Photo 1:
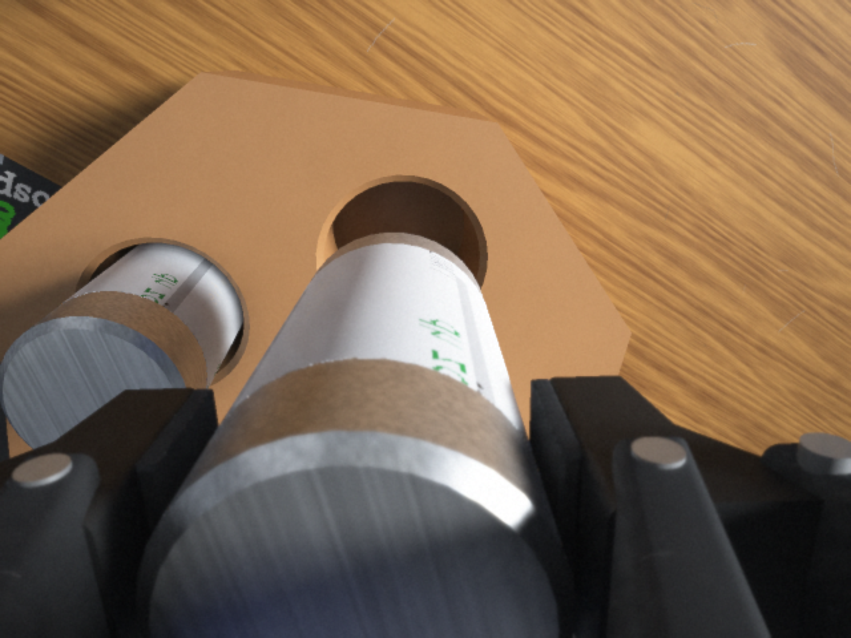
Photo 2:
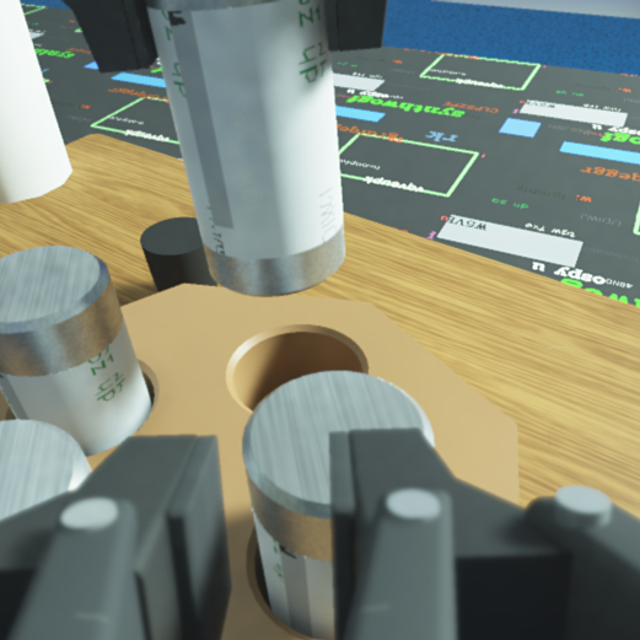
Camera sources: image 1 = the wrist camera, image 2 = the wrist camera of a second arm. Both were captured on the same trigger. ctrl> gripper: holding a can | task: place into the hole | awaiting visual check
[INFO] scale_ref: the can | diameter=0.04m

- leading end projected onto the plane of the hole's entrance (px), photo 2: (288,369)
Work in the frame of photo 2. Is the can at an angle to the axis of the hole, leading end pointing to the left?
no
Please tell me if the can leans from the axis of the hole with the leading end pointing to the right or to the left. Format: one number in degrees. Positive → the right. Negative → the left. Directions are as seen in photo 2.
3
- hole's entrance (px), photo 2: (297,369)
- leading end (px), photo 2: (278,263)
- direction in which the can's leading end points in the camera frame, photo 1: [-0.01, -0.33, 0.95]
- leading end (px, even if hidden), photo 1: (394,320)
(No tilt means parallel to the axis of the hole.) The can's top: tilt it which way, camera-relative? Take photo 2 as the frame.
Toward the camera.
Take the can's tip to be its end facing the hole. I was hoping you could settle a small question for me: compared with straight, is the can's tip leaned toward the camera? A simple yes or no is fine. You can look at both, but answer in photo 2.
Yes
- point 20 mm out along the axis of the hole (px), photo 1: (405,285)
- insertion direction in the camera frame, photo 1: [-0.07, -0.38, 0.92]
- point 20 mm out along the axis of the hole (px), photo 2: (293,323)
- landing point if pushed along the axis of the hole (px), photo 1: (391,262)
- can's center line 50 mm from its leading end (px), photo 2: (250,83)
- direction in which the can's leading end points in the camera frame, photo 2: [0.09, 0.77, 0.63]
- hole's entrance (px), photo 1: (402,261)
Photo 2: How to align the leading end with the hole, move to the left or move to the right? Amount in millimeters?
right, 3 mm
